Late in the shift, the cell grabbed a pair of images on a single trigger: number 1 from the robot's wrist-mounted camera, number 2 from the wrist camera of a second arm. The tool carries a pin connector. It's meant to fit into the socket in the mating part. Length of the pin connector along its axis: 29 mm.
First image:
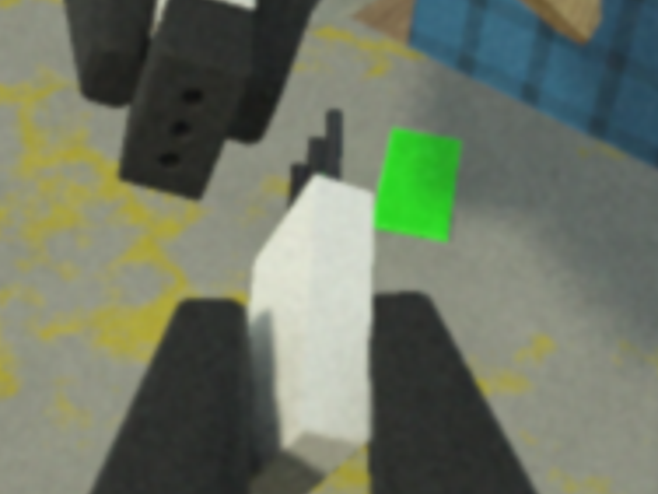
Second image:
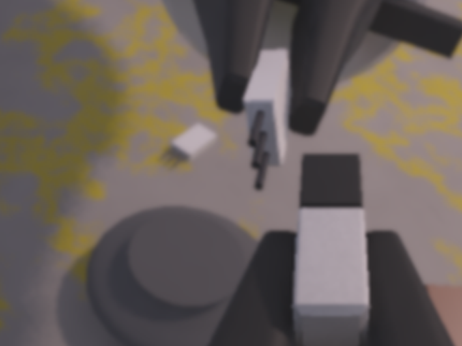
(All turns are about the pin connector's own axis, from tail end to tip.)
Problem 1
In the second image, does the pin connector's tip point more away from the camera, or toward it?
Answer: toward
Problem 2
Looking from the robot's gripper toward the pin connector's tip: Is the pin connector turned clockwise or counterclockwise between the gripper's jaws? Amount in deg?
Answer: 25° clockwise
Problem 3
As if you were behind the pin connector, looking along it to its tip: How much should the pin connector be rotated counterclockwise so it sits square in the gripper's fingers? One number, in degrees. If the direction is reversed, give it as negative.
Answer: 25
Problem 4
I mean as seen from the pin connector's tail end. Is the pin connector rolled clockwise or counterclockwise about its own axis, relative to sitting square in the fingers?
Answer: clockwise
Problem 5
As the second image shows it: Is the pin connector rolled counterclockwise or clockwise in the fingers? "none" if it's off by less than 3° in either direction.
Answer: counterclockwise
